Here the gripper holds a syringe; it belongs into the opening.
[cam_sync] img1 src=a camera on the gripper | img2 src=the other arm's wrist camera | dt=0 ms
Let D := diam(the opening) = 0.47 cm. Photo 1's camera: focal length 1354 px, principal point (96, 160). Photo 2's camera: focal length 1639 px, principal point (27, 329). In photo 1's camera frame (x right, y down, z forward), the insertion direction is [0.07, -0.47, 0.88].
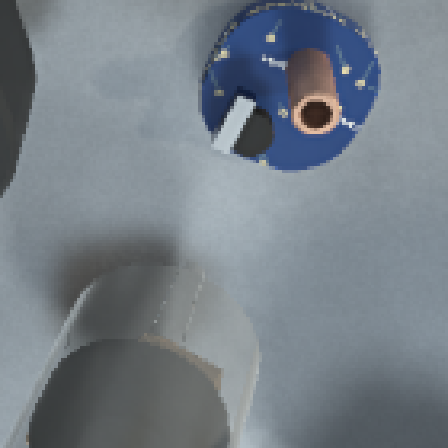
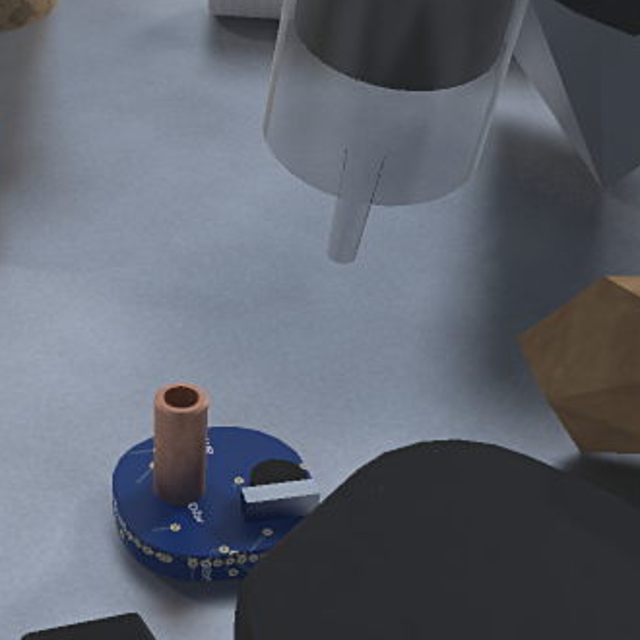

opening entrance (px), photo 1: (315, 114)
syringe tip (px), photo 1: (191, 272)
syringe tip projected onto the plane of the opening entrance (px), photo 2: (324, 441)
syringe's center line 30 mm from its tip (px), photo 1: (139, 408)

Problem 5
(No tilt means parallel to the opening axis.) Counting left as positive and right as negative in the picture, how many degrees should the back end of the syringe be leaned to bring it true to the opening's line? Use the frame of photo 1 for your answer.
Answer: -11°

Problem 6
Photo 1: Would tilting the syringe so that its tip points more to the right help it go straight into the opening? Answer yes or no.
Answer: no
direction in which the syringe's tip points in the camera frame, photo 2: [-0.04, 0.70, 0.72]
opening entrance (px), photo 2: (181, 397)

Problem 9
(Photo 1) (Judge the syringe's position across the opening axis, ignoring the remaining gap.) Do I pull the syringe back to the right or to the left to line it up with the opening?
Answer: right

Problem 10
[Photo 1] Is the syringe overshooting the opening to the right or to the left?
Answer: left

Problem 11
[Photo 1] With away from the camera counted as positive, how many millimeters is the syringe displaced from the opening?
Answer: 7.4 mm

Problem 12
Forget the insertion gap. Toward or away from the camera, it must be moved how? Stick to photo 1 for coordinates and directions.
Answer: Toward the camera
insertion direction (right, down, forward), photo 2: [0.04, 0.81, 0.59]
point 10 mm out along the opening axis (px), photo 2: (182, 336)
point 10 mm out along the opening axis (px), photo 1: (321, 146)
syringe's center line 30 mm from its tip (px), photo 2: (393, 42)

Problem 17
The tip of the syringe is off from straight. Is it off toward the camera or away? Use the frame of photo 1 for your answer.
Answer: away
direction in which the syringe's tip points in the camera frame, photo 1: [0.26, -0.44, 0.86]
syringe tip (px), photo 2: (341, 253)
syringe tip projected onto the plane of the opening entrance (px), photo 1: (192, 168)
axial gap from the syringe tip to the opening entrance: 28.6 mm
